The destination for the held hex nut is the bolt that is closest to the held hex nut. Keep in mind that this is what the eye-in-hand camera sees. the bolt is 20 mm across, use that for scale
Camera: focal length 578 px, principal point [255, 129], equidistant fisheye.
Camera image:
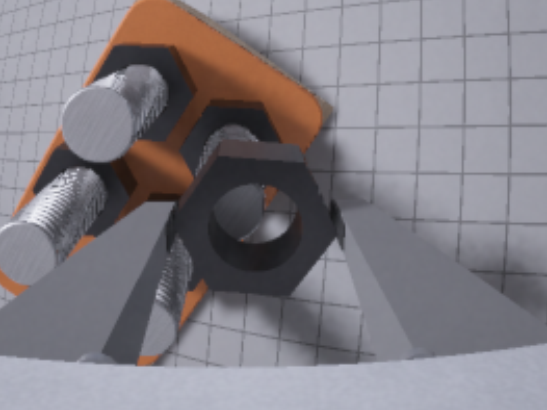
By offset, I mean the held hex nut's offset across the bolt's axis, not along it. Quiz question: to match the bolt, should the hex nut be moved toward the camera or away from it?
Away from it
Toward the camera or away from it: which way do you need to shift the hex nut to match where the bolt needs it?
Away
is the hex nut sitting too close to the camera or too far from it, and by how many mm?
too close to the camera, 1 mm
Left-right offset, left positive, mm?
-7 mm
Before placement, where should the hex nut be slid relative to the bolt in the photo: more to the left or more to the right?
It should be slid more to the left.
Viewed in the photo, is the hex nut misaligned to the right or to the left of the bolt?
Right
